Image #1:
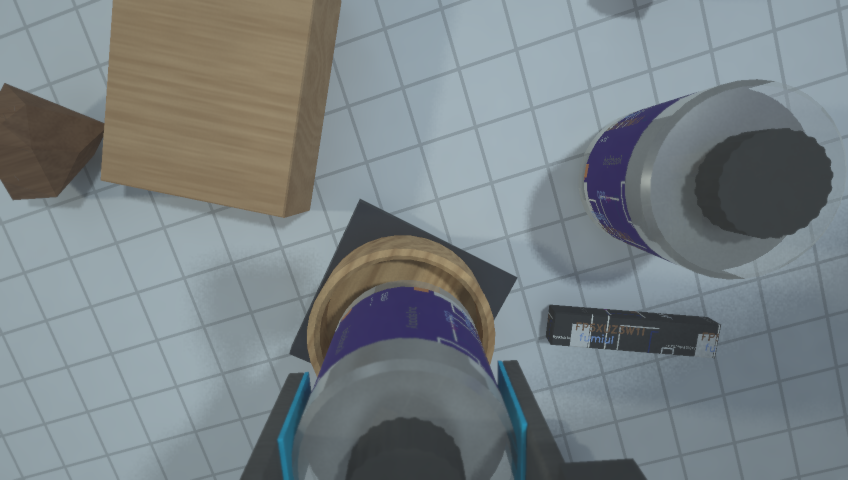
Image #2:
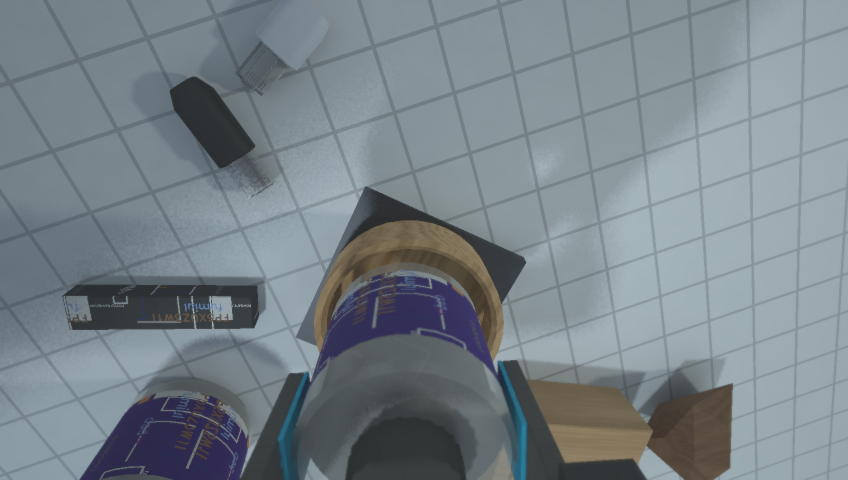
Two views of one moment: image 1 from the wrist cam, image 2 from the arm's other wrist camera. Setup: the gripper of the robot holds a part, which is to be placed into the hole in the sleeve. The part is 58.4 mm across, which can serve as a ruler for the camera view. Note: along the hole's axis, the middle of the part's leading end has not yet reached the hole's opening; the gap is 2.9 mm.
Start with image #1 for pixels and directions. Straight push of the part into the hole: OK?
Yes. It's lined up and straight, so guide it straight in.
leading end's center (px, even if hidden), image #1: (406, 347)
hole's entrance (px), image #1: (401, 340)
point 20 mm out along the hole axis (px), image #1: (401, 362)
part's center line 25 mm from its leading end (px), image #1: (406, 377)
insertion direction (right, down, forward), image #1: [-0.04, -0.21, 0.98]
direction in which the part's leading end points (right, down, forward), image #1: [-0.04, -0.21, 0.98]
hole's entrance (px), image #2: (409, 329)
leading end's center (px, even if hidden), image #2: (405, 328)
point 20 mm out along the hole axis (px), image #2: (410, 355)
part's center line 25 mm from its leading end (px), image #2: (405, 362)
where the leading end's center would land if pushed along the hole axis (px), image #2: (405, 325)
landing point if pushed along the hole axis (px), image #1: (406, 344)
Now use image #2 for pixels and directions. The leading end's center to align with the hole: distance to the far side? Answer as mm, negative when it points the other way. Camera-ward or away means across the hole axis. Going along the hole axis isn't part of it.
2
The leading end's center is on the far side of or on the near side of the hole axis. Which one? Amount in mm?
2 mm to the near side
